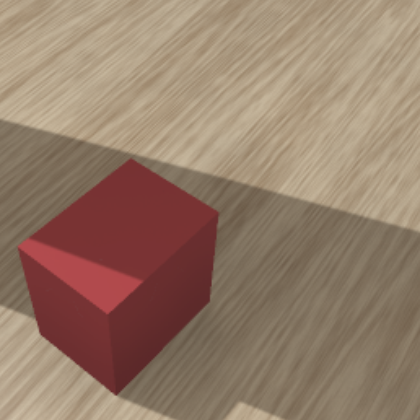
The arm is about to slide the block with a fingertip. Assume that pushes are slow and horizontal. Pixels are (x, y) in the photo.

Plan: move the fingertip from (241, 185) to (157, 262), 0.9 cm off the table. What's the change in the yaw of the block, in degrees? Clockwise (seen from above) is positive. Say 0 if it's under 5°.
0
